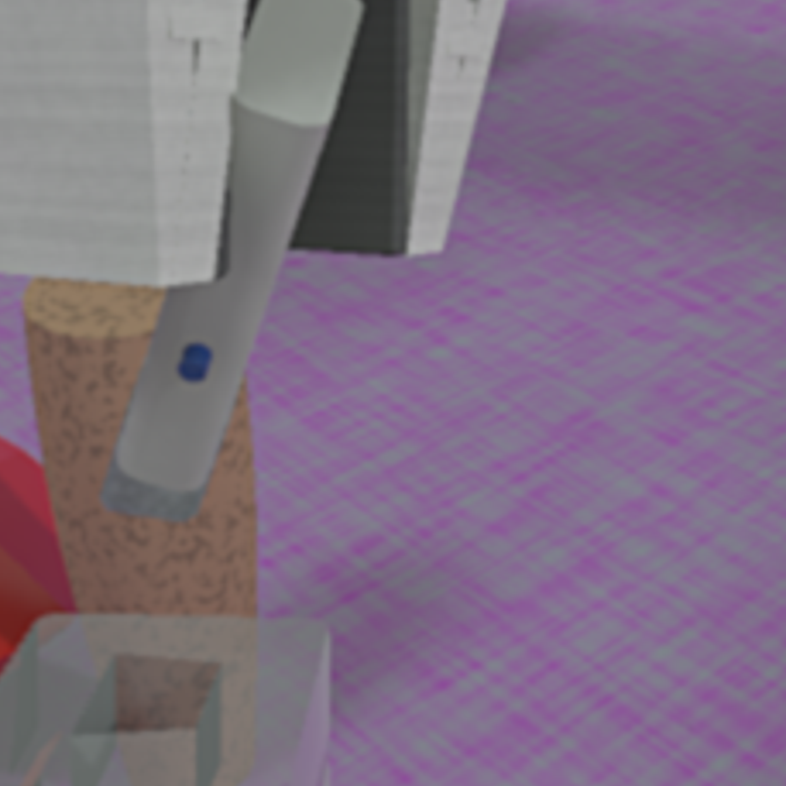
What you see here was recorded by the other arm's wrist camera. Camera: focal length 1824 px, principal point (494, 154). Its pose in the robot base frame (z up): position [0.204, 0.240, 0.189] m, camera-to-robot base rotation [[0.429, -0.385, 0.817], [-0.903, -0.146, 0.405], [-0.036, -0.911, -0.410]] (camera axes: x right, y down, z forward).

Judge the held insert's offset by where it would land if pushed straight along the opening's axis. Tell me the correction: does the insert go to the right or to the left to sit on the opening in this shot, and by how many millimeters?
To the left, 1 millimeter

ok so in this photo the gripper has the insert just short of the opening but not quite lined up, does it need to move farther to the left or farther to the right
farther to the left

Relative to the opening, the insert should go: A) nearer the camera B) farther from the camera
A

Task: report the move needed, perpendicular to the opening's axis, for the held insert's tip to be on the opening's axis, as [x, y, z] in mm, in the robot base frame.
[-2.2, -0.8, 0.7]

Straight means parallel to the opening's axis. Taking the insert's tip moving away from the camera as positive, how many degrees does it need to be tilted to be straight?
-28°

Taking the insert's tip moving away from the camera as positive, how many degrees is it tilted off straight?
28°

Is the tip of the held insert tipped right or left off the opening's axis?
Left

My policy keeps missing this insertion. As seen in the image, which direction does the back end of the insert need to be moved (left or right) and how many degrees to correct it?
Left, 13 degrees

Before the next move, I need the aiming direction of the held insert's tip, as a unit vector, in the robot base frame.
[-0.01, 0.39, -0.92]

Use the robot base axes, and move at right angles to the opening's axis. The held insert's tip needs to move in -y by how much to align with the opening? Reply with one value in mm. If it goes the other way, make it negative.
1

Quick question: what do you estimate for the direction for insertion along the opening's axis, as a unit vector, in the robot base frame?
[-0.27, -0.08, -0.96]
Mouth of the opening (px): (151, 693)
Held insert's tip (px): (159, 475)
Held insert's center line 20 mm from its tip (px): (239, 228)
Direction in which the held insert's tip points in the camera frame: [-0.32, 0.79, 0.52]
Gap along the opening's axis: 13 mm
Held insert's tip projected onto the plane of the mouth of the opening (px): (161, 677)
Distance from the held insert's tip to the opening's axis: 2 mm
